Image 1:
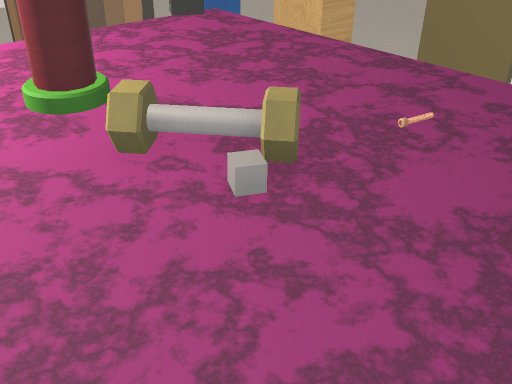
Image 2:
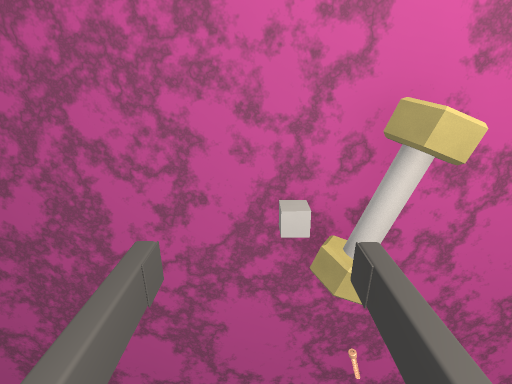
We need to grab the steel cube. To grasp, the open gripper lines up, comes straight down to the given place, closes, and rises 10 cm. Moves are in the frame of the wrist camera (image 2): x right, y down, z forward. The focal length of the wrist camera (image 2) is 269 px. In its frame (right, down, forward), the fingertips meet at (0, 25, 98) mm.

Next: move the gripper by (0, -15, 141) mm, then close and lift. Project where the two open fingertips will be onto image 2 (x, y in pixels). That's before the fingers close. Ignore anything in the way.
(217, 203) and (296, 203)

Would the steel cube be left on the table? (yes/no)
yes

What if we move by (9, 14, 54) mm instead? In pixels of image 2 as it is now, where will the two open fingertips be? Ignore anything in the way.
(209, 261) and (333, 261)

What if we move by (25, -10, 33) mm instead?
(236, 223) and (379, 224)
